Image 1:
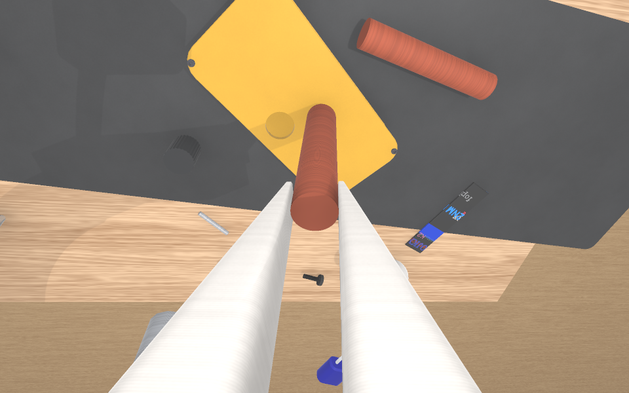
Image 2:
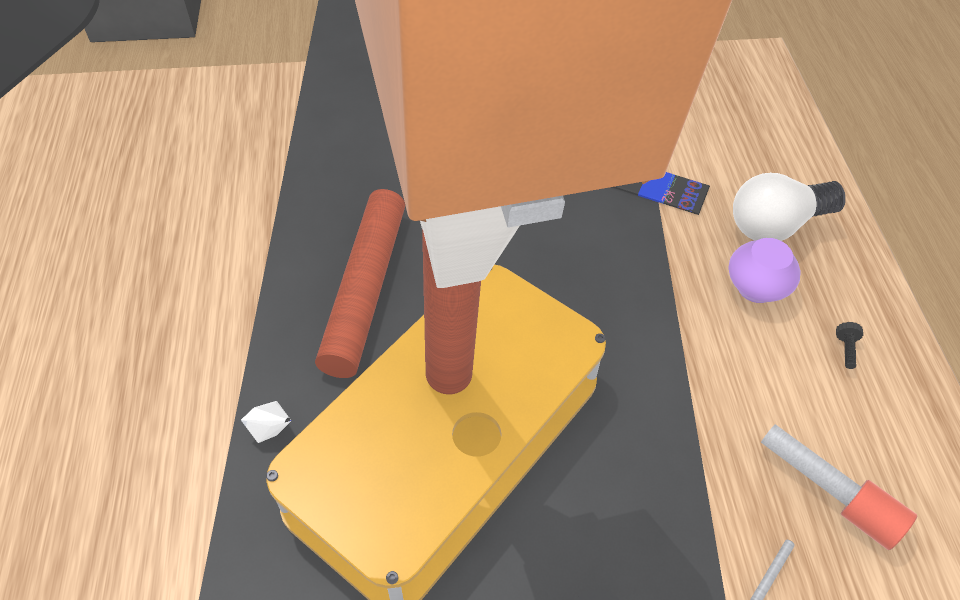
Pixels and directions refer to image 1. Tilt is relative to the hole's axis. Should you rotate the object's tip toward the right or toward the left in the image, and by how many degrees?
Toward the left, 7°

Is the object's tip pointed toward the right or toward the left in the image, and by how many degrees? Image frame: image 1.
Toward the right, 7°

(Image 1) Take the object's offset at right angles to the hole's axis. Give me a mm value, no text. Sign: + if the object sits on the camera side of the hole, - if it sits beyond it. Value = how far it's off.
3

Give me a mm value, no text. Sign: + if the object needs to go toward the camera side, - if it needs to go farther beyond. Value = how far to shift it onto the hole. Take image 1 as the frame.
-3

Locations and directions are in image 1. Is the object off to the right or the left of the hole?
It's off to the right.

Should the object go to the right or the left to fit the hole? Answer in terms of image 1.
It should go to the left.
